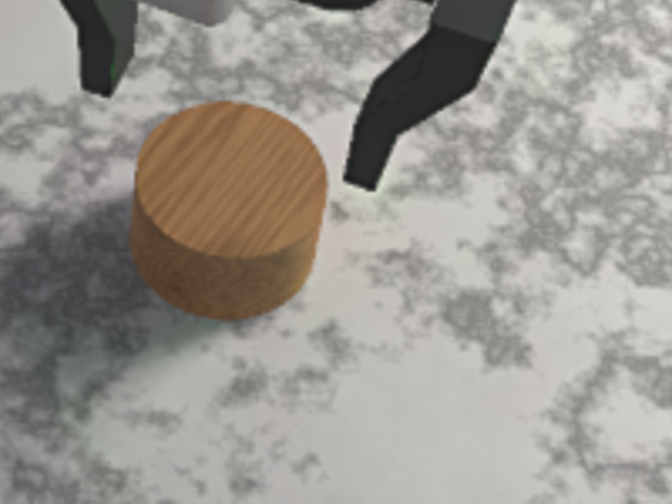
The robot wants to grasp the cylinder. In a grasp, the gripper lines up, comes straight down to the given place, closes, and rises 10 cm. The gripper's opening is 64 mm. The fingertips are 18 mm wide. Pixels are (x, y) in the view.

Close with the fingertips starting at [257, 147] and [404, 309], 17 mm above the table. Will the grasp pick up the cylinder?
No
